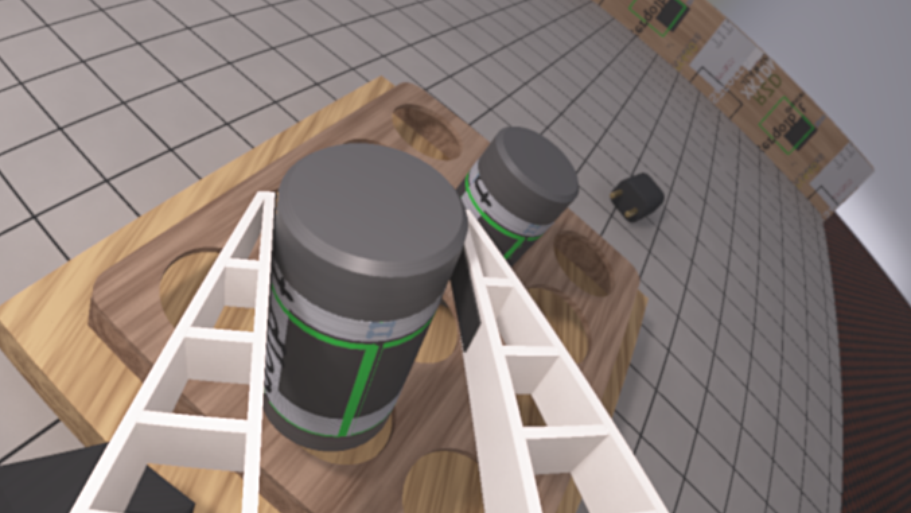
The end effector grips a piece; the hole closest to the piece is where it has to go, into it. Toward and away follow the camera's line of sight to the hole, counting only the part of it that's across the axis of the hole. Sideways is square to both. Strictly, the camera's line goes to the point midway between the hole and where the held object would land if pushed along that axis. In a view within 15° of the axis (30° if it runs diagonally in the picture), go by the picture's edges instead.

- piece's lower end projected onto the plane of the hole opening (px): [310, 411]
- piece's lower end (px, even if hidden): [325, 394]
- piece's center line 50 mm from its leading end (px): [353, 290]
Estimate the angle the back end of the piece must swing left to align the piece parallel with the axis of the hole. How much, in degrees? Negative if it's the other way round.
-14
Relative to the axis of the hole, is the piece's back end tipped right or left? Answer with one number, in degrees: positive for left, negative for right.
14
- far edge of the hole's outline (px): [373, 367]
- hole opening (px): [338, 404]
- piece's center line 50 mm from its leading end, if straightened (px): [400, 310]
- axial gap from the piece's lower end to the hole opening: 13.7 mm
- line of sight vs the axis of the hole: 33 degrees
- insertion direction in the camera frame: [-0.35, 0.62, 0.70]
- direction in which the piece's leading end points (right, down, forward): [-0.11, 0.72, 0.68]
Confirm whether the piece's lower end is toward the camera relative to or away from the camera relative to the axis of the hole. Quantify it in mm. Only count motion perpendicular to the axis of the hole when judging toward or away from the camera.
toward, 9.6 mm
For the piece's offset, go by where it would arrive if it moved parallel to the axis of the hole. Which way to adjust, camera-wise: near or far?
Far.
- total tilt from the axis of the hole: 15 degrees
